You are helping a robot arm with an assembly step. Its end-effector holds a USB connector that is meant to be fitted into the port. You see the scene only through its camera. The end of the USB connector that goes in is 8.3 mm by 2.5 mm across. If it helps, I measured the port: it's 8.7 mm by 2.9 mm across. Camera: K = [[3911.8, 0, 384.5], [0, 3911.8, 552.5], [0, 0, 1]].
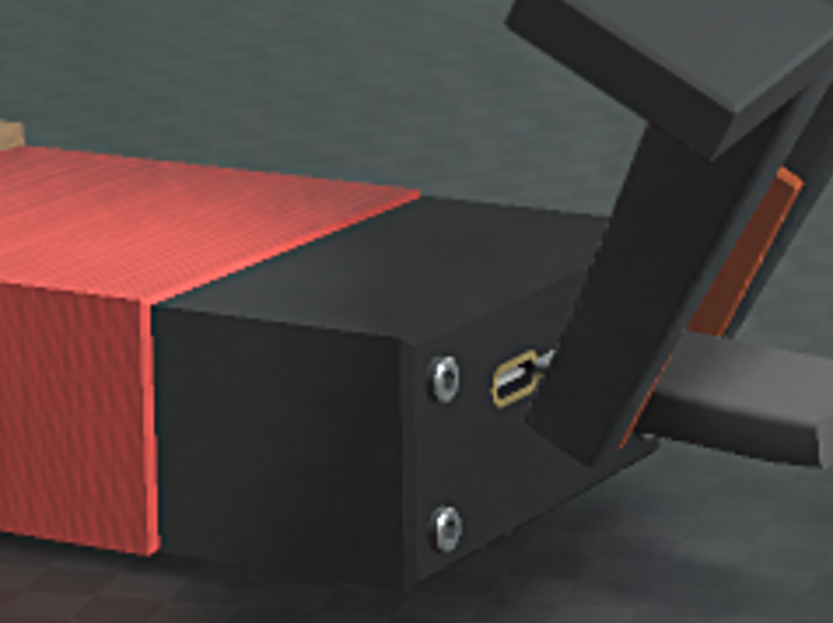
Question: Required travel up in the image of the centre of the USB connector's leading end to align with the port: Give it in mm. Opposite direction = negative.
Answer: -2.8
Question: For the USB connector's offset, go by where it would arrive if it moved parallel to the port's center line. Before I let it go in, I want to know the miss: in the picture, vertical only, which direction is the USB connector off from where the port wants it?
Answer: Up
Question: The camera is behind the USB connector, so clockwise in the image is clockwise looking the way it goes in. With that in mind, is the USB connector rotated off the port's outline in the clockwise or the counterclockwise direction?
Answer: It's rotated off in the counterclockwise direction.
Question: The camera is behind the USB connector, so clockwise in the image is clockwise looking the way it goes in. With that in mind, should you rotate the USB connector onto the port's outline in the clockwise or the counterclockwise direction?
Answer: Rotate it in the clockwise direction.
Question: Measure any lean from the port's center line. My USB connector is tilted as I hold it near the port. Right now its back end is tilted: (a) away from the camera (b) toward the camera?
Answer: b
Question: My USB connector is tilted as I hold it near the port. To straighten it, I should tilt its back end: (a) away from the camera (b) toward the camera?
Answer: a
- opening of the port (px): [515, 378]
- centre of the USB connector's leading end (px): [557, 358]
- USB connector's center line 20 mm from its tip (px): [707, 390]
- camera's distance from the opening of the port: 41.5 cm
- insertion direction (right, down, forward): [-0.86, -0.14, 0.48]
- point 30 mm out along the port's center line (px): [773, 414]
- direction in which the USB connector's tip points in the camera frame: [-0.73, -0.20, 0.65]
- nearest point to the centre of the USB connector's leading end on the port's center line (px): [558, 384]
